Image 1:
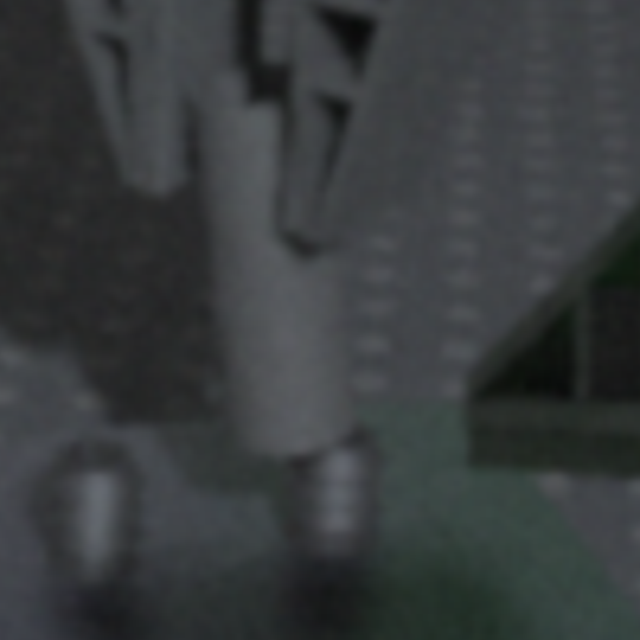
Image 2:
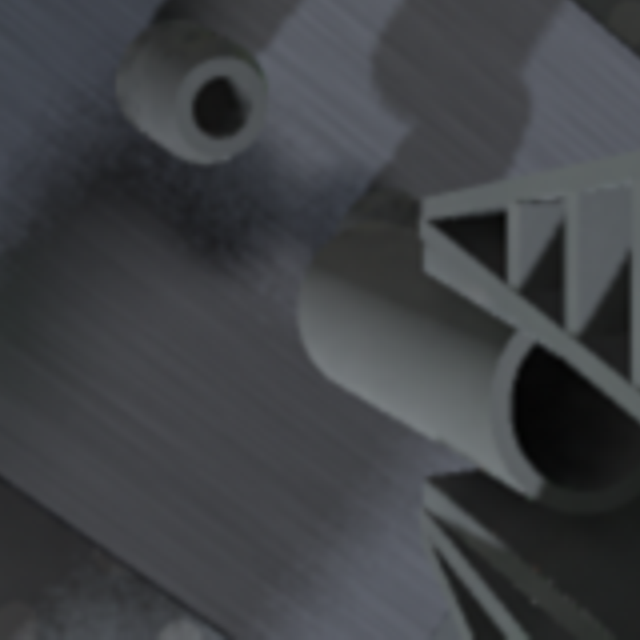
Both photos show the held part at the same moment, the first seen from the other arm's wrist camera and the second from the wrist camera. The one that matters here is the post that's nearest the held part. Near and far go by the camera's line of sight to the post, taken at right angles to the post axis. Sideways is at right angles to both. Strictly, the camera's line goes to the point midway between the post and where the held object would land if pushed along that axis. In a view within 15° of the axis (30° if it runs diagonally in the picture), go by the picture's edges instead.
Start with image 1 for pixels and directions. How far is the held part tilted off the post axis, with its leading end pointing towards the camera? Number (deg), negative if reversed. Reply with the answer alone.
+1.4
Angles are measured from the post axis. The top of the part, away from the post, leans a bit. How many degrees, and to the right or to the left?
7.8° to the left
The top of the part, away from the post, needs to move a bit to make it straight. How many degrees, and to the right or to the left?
7.8° to the right
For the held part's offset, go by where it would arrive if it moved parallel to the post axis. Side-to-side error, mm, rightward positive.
-5 mm
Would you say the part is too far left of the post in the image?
Yes
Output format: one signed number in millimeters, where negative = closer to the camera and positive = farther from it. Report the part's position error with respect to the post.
-8
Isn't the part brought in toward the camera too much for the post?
Yes
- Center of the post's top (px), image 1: (336, 433)
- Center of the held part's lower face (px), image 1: (290, 429)
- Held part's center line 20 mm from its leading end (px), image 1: (274, 259)
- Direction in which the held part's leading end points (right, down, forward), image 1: [0.12, 0.90, 0.41]
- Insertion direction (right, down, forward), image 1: [-0.02, 0.89, 0.45]
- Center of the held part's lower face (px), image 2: (374, 306)
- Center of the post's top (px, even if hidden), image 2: (447, 284)
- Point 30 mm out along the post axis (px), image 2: (626, 396)
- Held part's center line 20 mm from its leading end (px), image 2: (469, 350)
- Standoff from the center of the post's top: 4 mm
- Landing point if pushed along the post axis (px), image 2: (354, 292)
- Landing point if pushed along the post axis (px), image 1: (289, 462)
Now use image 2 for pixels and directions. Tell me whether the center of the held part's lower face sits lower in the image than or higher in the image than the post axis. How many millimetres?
5 mm lower
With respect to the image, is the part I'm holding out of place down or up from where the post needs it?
down
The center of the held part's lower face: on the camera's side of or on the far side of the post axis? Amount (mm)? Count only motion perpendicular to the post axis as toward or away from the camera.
8 mm to the camera's side
